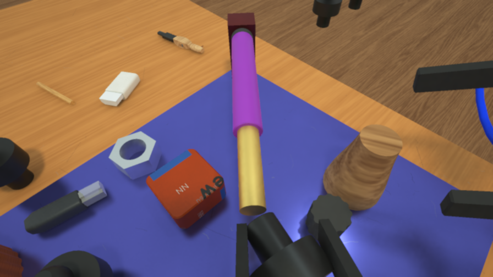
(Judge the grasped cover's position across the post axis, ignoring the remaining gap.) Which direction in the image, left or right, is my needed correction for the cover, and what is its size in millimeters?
Left, 2.5 mm

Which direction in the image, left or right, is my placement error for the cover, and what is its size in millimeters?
Right, 2.5 mm

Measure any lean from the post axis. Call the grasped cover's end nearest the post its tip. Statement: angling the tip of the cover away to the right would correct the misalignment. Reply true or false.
true

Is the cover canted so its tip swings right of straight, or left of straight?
Left

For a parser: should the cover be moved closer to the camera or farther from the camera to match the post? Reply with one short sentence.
It should be moved closer to the camera.

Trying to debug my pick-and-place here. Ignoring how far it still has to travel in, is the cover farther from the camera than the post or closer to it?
Farther

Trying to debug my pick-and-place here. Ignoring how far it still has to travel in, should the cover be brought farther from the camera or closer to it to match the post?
Closer
